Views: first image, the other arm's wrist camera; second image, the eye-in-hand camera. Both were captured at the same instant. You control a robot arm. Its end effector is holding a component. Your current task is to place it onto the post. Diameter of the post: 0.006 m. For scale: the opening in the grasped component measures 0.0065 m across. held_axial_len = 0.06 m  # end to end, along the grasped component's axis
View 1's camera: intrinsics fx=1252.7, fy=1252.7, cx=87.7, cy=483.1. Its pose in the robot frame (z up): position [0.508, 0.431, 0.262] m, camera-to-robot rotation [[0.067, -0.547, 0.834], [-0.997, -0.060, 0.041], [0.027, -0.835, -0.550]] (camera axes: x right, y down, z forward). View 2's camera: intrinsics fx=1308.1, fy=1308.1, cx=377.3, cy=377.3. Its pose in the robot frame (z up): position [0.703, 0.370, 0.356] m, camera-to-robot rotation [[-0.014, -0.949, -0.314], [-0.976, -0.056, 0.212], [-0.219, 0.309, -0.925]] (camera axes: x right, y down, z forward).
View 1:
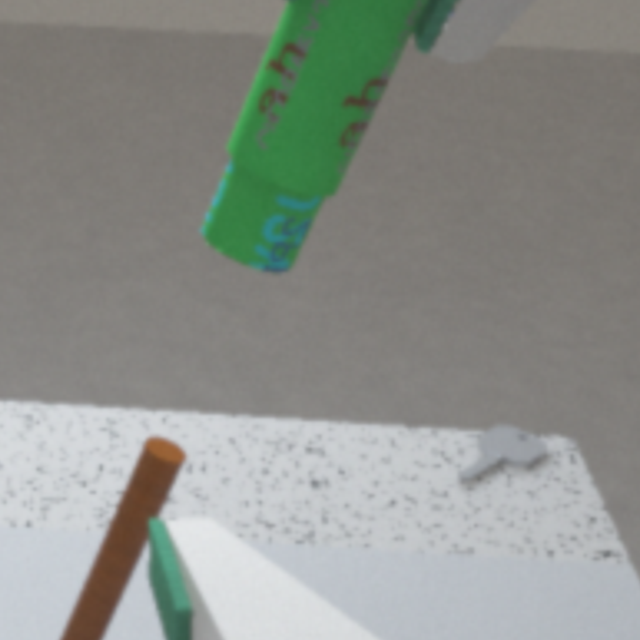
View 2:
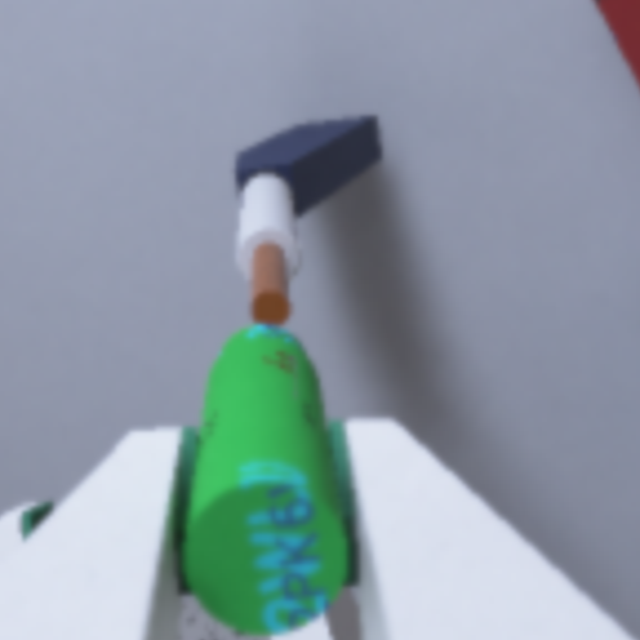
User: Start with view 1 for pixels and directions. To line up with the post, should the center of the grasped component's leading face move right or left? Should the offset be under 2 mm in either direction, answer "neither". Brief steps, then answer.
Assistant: Leading end at (246, 249), post at (166, 449)
Gap along the axis ≈ 29.9 mm
Pushed straight on, it lands at (157, 449)
Its miss has a component of 7.1 px left
Scale that way ≈ 7.48 px/mm
Offset = 7.1 / 7.48 = 0.9 mm
Answer: neither
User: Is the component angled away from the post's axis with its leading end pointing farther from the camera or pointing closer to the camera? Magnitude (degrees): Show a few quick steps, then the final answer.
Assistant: Leading end at (246, 249)
20 mm back along its center line: (315, 92)
If it were straight, that would be at (315, 92)
The difference has a component of 0.1 px closer to the camera
At about 1.7 px/mm, that's 0.1 / 1.7 = 0.1 mm
Its tail end leans asin(0.1 / 20) = 0° that way
Answer: 0°
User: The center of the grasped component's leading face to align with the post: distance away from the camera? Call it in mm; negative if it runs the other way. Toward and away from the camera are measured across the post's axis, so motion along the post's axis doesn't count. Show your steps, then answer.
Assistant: View 1: leading end at (246, 249), post at (166, 449)
View 2: leading end at (263, 369), post at (270, 309)
Let g be the gap along the axis, d the offset away from view 1's camera, and s the offset to the right in view 1
s ≈ -1.0 mm
In view 1 it looks 26.0 mm out along the axis: 0.89 g + 0.46 d = 26.0
In view 2 it looks 7.6 mm out along the axis: 0.22 g - 0.96 d + 0.18 s = 7.6
Solving: g = 29.9 mm, d = -1.3 mm
Answer: +1.3
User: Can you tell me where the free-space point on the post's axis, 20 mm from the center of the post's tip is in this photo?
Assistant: (223, 320)
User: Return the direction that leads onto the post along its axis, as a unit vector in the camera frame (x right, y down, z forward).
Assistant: [-0.33, 0.80, 0.50]
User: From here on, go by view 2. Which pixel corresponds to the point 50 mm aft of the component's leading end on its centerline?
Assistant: (265, 515)
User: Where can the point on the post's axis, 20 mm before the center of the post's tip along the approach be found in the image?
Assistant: (271, 342)
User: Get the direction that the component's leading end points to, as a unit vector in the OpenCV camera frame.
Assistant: [-0.09, -0.28, 0.96]
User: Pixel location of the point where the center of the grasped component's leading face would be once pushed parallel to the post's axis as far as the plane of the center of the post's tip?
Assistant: (263, 316)
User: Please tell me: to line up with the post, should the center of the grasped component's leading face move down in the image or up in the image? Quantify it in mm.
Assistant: Up, 0.9 mm
